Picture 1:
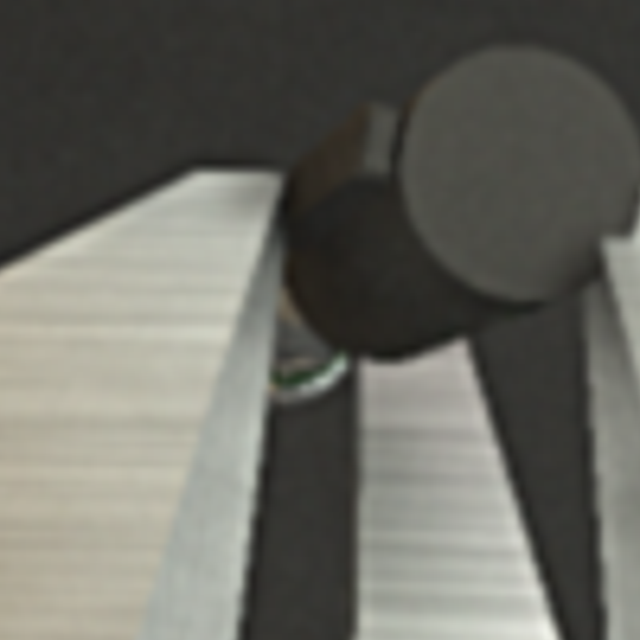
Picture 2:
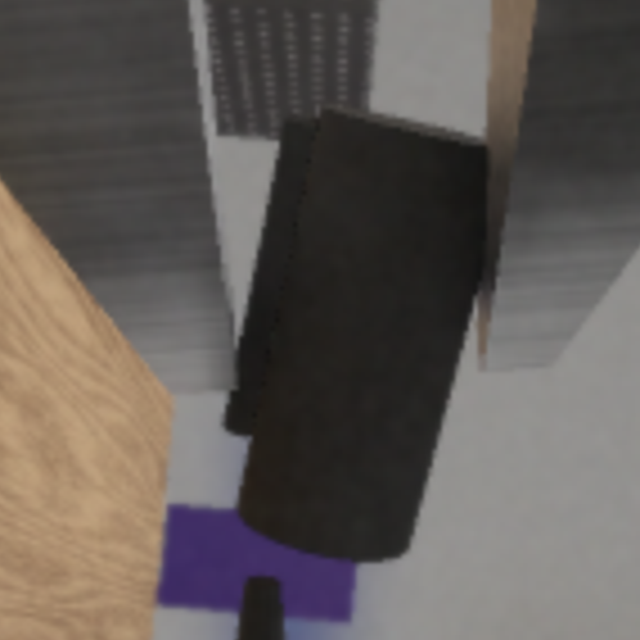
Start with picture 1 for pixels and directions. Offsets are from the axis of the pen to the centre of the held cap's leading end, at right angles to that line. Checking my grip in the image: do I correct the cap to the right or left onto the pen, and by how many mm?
Left, 4.7 mm
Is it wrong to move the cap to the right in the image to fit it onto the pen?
Yes
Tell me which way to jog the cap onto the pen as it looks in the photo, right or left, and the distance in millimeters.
Left, 4.7 millimeters
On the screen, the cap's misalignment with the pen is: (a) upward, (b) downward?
(b) downward
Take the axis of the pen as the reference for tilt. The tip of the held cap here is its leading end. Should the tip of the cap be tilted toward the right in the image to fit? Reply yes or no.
yes
